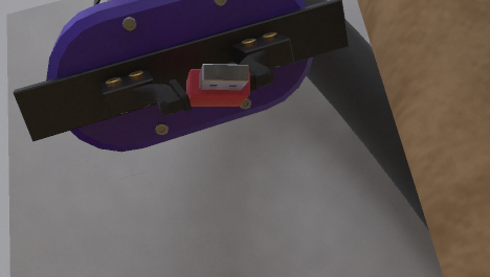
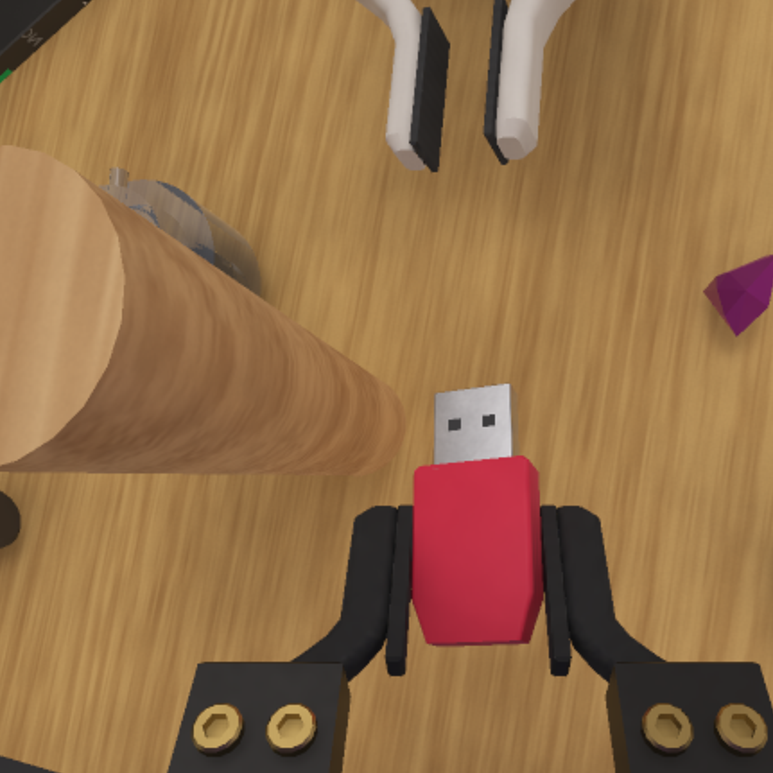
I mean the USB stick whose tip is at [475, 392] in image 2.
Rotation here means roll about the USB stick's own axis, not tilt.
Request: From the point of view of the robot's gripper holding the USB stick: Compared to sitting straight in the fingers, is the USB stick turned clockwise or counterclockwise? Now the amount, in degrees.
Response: Counterclockwise, 18°
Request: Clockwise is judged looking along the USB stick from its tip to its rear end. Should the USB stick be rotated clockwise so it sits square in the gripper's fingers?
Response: No
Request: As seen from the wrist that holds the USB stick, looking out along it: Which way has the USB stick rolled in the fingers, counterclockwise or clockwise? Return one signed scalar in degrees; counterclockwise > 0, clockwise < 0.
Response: 18
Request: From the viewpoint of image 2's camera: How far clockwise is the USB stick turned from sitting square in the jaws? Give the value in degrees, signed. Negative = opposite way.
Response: -18
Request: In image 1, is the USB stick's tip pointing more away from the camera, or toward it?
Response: Toward
